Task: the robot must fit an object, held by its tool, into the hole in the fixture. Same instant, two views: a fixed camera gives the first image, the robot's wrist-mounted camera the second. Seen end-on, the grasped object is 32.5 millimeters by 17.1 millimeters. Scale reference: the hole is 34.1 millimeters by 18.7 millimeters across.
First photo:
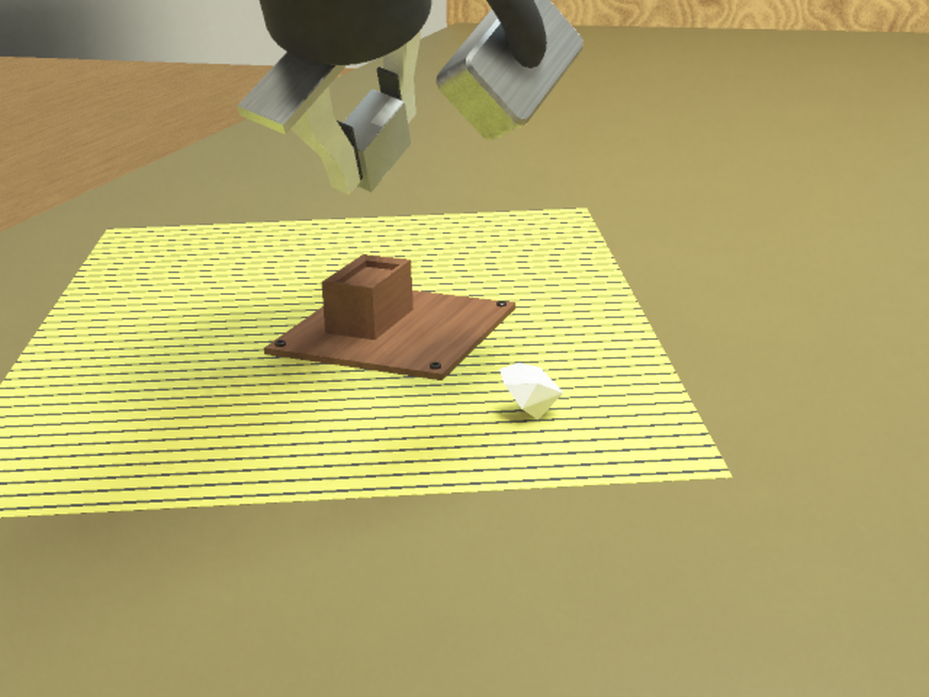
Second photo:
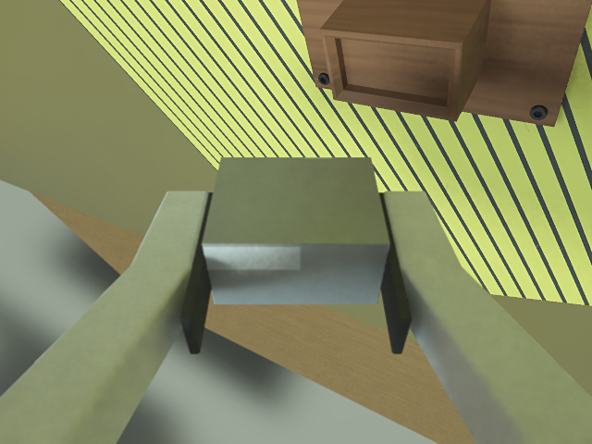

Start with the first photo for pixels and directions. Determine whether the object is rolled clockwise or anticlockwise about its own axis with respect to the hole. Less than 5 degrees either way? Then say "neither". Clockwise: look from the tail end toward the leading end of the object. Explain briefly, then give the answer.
Across its leading end, its midline runs from (359, 154) to (391, 168)
Matched to the hole, that would run from (358, 157) to (393, 165)
So it's rolled about 10° clockwise
Answer: Clockwise
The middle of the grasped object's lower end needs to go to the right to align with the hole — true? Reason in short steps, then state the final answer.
Leading end at (375, 161), hole at (367, 269)
Gap along the axis ≈ 51.9 mm
Pushed straight in, it lands at (381, 271)
Its miss has a component of 14.4 px to the right
Scale that way ≈ 2.16 px/mm
Offset = 14.4 / 2.16 = 6.7 mm
Answer: No
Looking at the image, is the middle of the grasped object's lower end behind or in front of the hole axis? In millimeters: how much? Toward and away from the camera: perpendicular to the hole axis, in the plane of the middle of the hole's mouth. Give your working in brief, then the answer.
The first photo: leading end at (375, 161), hole at (367, 269)
The second photo: leading end at (295, 187), hole at (387, 76)
Let g be the gap along the axis, d the offset away from the first photo's camera, and s the offset to the right in the first photo
s ≈ 6.6 mm
In the first photo it looks 47.9 mm out along the axis: 0.95 g + 0.33 d = 47.9
In the second photo it looks -3.8 mm across the axis (right is positive): -0.53 d - 0.85 s = -3.8
Solving: g = 51.6 mm, d = -3.4 mm
Answer: 3.4 mm in front
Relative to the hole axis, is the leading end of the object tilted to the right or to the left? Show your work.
Leading end at (375, 161)
20 mm back along its center line: (369, 130)
If it were straight, that would be at (372, 116)
The difference has a component of 4.2 px to the left
At about 2.3 px/mm, that's 4.2 / 2.3 = 1.8 mm
Its tail end leans asin(1.8 / 20) = 5° that way, so its leading end points to the right
Answer: Right
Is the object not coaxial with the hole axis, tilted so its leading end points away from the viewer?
Yes
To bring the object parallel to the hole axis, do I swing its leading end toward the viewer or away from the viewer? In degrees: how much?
33 degrees toward
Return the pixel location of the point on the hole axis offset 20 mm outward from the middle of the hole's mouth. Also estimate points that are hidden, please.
(364, 228)
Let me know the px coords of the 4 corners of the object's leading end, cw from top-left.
(379, 131), (411, 144), (371, 193), (339, 179)
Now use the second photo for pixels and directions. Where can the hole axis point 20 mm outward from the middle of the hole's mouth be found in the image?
(358, 121)
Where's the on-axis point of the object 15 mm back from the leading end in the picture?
(295, 233)
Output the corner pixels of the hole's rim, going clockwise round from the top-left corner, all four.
(331, 41), (447, 55), (444, 111), (340, 93)
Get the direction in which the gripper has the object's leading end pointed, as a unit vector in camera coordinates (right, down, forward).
[0.00, -0.68, 0.74]
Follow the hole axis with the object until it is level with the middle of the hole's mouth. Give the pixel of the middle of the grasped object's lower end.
(386, 53)
